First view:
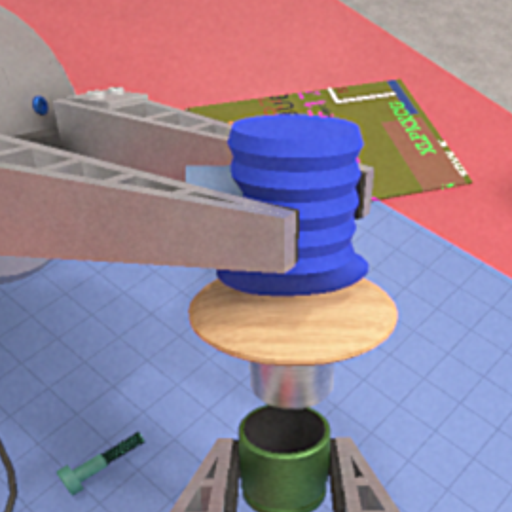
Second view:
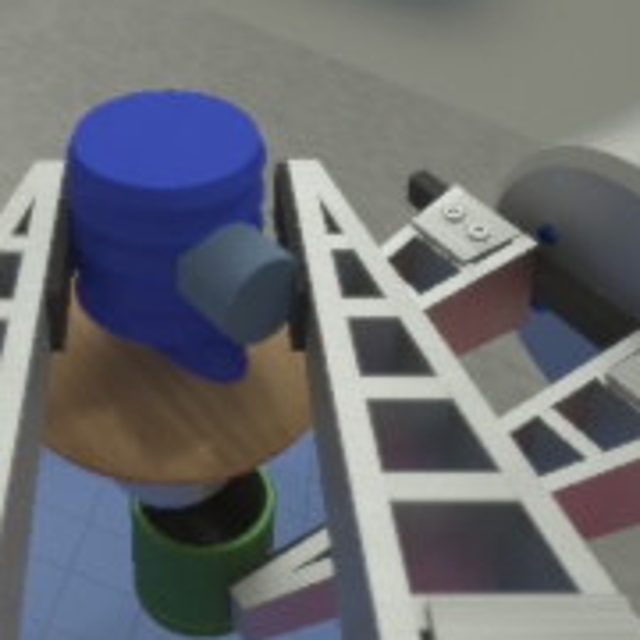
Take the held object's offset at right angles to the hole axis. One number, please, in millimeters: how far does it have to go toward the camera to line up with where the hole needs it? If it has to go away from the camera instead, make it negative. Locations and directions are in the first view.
+5 mm
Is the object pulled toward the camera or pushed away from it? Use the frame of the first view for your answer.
pushed
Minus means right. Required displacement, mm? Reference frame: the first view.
2 mm
